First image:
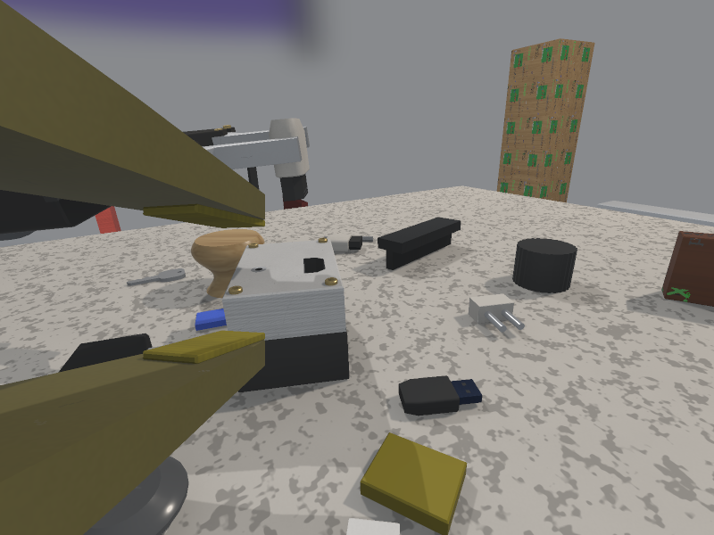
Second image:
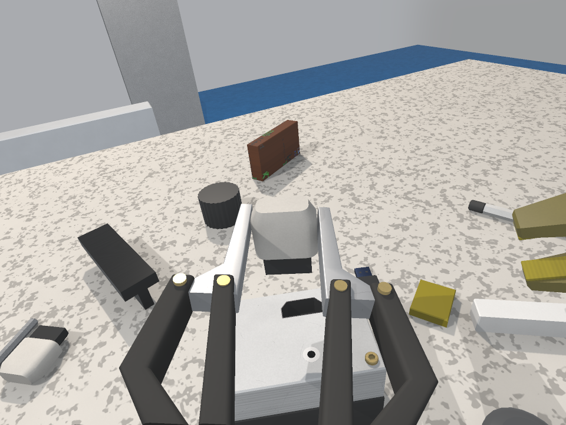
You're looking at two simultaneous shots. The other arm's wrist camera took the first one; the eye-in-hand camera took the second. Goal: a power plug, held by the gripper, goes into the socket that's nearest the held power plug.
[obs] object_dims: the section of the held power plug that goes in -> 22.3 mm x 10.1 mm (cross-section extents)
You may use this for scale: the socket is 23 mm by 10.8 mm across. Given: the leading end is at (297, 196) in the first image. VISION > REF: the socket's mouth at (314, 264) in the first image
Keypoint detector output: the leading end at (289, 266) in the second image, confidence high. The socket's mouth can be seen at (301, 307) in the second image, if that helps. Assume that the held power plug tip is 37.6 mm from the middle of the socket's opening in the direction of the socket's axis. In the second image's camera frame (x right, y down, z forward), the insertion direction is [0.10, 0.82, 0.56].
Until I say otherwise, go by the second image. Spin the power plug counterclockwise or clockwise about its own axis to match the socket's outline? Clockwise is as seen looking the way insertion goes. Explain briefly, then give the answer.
Across its leading end, its midline runs from (266, 267) to (311, 265)
Matched to the socket, that would run from (266, 270) to (311, 263)
So it's rolled about 8° clockwise
So: counterclockwise
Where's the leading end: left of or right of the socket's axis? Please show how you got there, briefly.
Leading end at (289, 266), socket at (301, 307)
Gap along the axis ≈ 37.6 mm
Pushed straight in, it lands at (294, 316)
Its miss has a component of 7.9 px left
Scale that way ≈ 1.79 px/mm
Offset = 7.9 / 1.79 = 4.4 mm
So: left
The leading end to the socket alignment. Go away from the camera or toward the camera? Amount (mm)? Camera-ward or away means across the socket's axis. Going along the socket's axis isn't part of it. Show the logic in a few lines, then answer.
The second image: leading end at (289, 266), socket at (301, 307)
The first image: leading end at (297, 196), socket at (314, 264)
Let g be the gap along the axis, d the offset away from the second image's camera, and s the offset to the right in the second image
s ≈ -4.4 mm
In the second image it looks 19.7 mm out along the axis: 0.65 g + 0.76 d + 0.01 s = 19.7
In the first image it looks 36.9 mm out along the axis: 0.94 g - 0.02 d - 0.35 s = 36.9
Solving: g = 37.5 mm, d = -6.1 mm
So: away, 6.1 mm
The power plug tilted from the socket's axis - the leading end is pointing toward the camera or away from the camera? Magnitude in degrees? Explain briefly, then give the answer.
If it were straight, the power plug would be seen about 47° from end-on
It's seen about 44° from end-on
Its rear end leans 47 - 44 = 3° toward the camera, so its leading end points away from the camera
So: away, 3°
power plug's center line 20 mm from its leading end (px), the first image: (291, 157)
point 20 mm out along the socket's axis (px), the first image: (311, 230)
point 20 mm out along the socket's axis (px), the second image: (299, 281)
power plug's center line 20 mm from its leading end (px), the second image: (285, 236)
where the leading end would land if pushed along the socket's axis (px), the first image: (303, 262)
